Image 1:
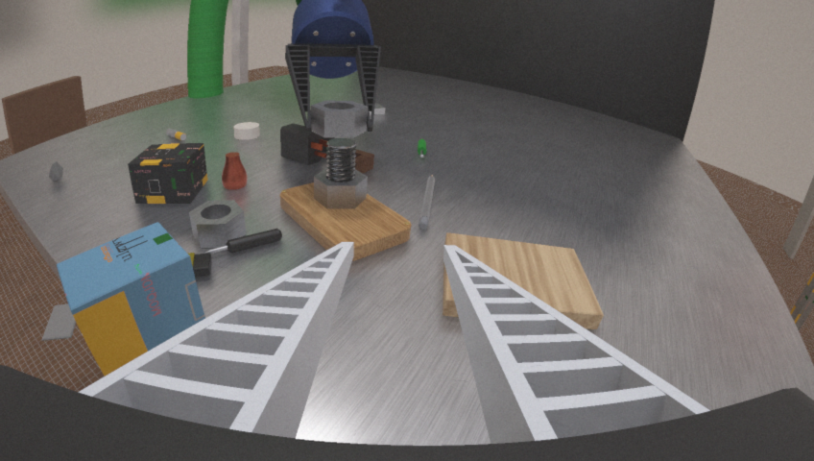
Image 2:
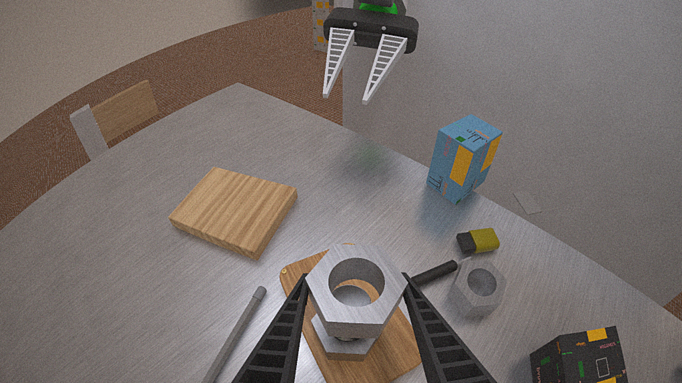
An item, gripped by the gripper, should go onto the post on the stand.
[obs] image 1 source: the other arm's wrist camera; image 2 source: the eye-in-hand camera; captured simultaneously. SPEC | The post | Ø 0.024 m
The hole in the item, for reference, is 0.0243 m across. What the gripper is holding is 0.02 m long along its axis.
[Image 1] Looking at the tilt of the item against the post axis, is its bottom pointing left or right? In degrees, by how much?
0 deg
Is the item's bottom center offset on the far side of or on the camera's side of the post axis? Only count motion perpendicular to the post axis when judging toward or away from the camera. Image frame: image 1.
far side
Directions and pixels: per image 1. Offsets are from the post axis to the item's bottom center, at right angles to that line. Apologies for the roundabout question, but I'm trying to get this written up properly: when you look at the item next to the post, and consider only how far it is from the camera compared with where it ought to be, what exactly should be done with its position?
Move it closer to the camera
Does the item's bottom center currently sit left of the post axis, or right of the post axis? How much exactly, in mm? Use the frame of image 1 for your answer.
left, 3.0 mm
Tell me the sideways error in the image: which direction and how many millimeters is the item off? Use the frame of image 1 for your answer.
Left, 3.0 mm
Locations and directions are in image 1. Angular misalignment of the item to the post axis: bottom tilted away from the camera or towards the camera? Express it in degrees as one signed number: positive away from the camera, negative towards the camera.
0
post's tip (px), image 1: x=341, y=142
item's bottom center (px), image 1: x=338, y=130
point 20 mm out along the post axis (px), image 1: x=342, y=117
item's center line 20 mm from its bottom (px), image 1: x=339, y=106
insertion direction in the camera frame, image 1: [-0.09, 0.86, 0.50]
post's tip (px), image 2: x=348, y=303
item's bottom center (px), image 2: x=355, y=300
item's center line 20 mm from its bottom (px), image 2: x=356, y=281
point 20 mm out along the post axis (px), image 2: x=349, y=285
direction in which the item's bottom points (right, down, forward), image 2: [0.00, 0.72, 0.70]
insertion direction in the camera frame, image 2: [0.00, 0.72, 0.70]
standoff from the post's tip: 8.7 mm
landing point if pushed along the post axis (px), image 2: x=354, y=307
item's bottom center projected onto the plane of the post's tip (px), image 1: x=337, y=141
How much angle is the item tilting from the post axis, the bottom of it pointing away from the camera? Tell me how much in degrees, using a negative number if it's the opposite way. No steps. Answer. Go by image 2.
0
